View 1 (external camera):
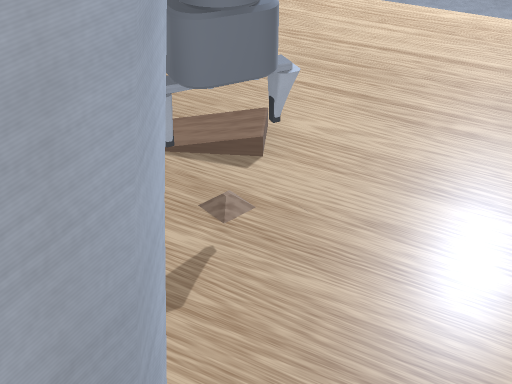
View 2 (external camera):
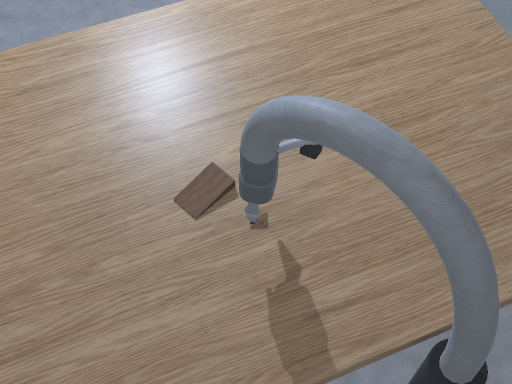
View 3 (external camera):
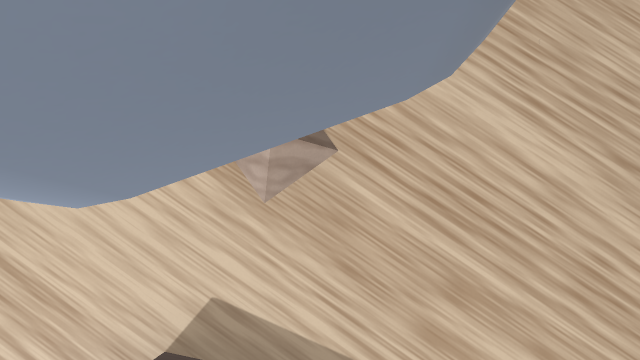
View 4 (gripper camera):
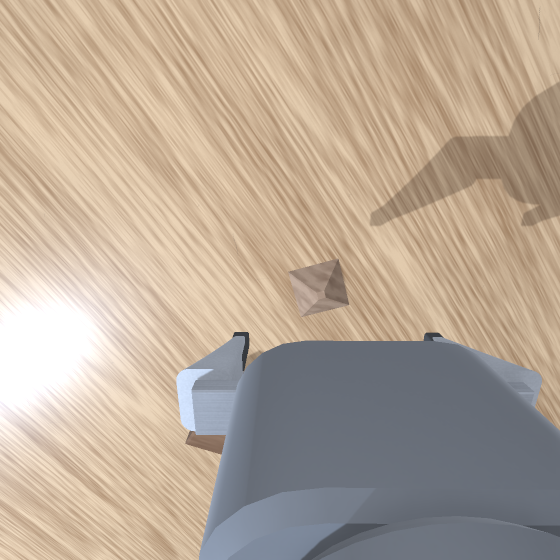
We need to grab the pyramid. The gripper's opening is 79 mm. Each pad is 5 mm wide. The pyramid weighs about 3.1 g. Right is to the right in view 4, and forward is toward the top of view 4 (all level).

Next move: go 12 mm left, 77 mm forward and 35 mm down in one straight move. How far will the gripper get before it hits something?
All the way
